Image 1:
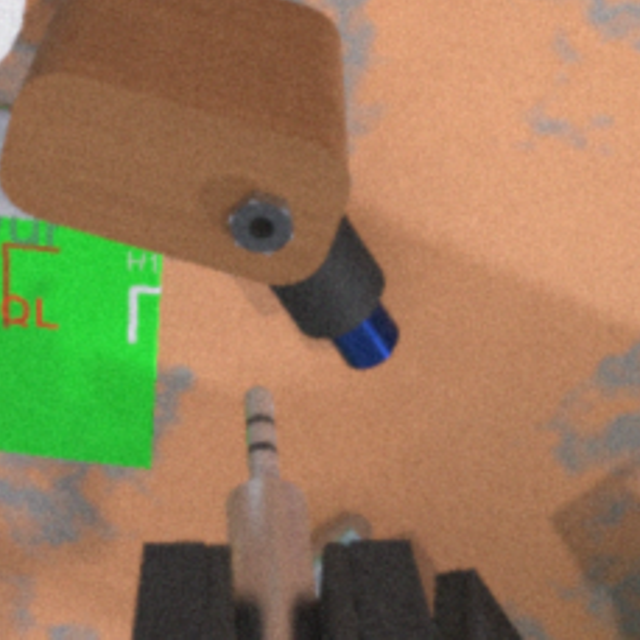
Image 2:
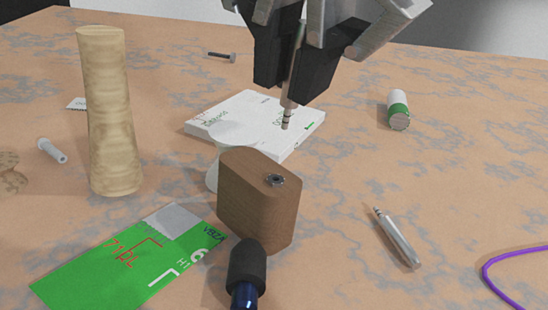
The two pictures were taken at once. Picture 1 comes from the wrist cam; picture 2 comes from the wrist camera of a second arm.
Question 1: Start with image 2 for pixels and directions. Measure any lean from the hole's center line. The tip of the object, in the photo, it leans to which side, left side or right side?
left
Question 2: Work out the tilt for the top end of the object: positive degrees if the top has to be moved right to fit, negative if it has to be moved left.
-2°
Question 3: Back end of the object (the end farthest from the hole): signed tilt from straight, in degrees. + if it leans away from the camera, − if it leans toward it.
-9°
